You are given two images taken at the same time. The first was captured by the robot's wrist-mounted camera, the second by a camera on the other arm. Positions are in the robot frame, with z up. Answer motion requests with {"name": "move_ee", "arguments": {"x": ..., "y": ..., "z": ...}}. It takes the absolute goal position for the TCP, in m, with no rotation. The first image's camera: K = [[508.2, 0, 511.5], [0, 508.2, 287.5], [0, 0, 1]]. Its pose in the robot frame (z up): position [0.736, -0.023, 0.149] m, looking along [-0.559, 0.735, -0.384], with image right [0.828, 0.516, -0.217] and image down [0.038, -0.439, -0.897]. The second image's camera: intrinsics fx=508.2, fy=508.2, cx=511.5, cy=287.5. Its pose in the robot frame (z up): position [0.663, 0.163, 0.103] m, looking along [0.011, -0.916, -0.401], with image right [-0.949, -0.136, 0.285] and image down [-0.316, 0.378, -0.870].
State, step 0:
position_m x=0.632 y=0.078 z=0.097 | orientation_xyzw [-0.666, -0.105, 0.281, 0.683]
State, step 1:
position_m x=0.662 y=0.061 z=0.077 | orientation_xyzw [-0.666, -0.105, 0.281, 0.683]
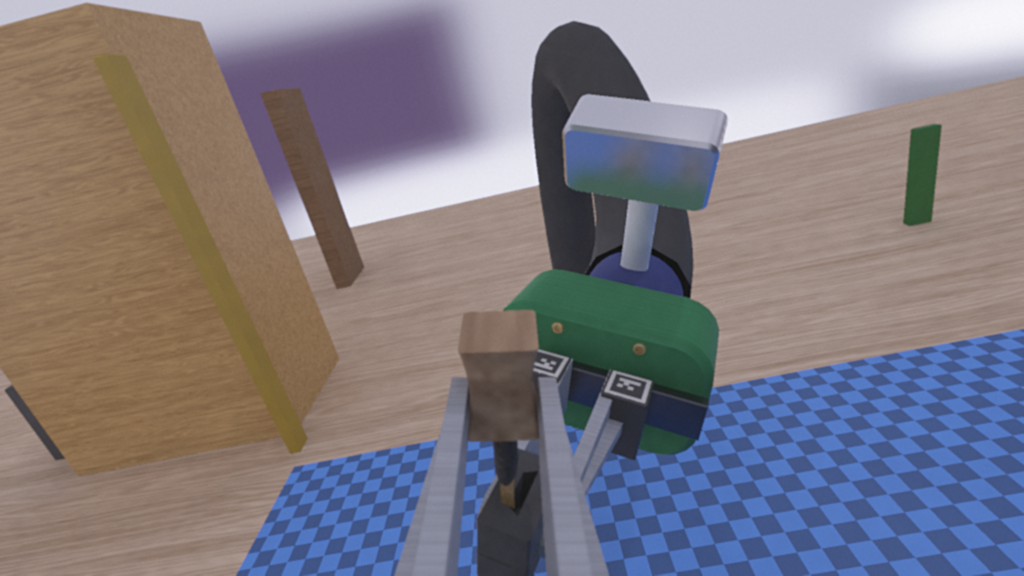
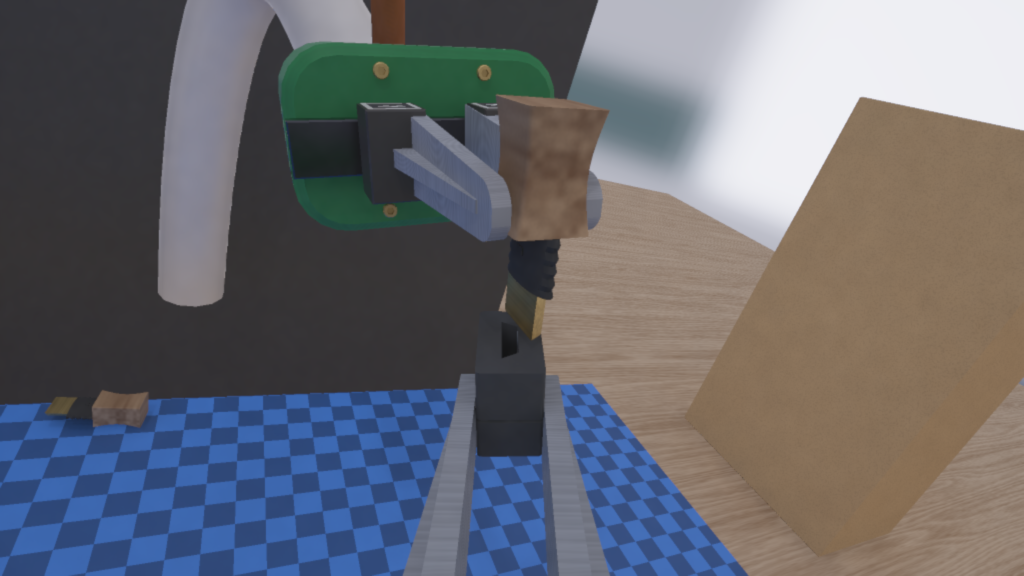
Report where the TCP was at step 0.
x=0.632 y=0.078 z=0.097
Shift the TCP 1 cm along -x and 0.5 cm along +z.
{"name": "move_ee", "arguments": {"x": 0.652, "y": 0.061, "z": 0.082}}
